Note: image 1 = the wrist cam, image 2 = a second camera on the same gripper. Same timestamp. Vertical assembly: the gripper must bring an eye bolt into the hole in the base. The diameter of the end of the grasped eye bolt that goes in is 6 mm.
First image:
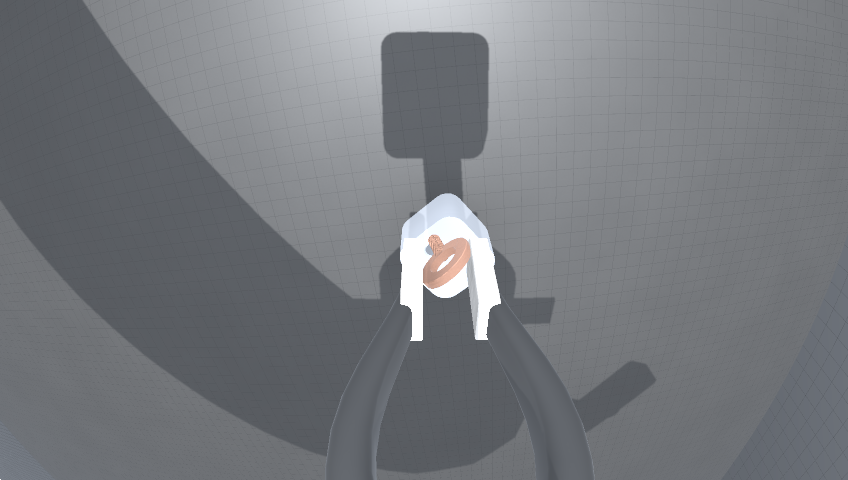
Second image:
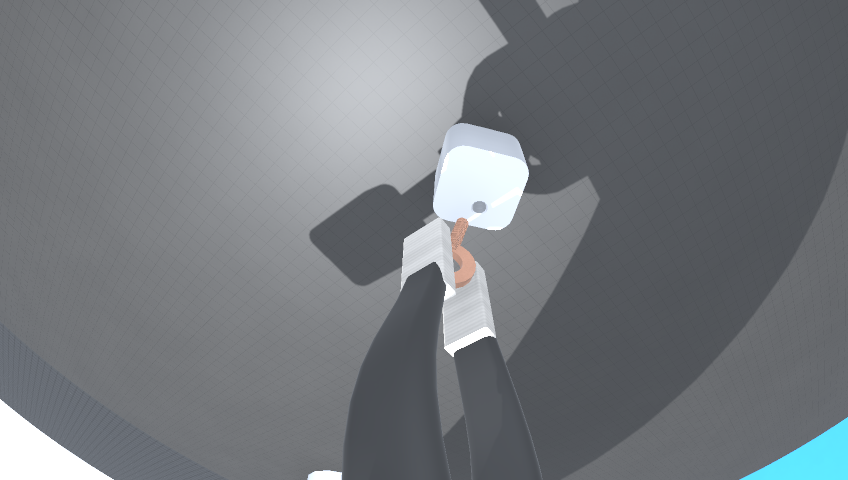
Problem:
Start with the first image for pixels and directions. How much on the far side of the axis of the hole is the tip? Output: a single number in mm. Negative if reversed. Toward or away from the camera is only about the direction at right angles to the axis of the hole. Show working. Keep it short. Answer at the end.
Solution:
The first image: tip at x=434, y=240, hole at x=432, y=250
The second image: tip at x=462, y=222, hole at x=479, y=208
Let g be the gap along the axis, d the offset away from the first image's camera, and s the offset to the right in the first image
s ≈ 1.1 mm
In the first image it looks -4.9 mm out along the axis: 0.51 g + 0.86 d = -4.9
In the second image it looks 6.0 mm out along the axis: 0.53 g - 0.43 d - 0.73 s = 6.0
Solving: g = 5.5 mm, d = -9.0 mm
=> -9.0
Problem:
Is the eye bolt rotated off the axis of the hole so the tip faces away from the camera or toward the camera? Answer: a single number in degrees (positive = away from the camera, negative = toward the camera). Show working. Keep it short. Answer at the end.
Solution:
Tip at x=434, y=240
30 mm back along its center line: x=445, y=261
If it were straight, that would be at x=435, y=275
The difference has a component of 12.2 px toward the camera
At about 2.03 px/mm, that's 12.2 / 2.03 = 6.0 mm
Its rear end leans asin(6.0 / 30) = 12° that way, so its tip points away from the camera
=> +12
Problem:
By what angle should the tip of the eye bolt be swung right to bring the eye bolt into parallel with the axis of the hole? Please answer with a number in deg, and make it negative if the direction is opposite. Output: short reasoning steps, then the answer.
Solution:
Tip at x=434, y=240
30 mm back along its center line: x=445, y=261
If it were straight, that would be at x=435, y=275
The difference has a component of 10.3 px right
At about 2.43 px/mm, that's 10.3 / 2.43 = 4.2 mm
Its rear end leans asin(4.2 / 30) = 8° that way, so its tip points left
=> +8
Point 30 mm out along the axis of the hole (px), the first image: x=433, y=285
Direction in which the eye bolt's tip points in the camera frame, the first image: [-0.13, -0.29, 0.95]
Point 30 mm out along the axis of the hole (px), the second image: x=482, y=246
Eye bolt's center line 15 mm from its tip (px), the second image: x=454, y=241
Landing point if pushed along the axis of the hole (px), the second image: x=462, y=216
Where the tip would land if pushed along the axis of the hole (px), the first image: x=433, y=234
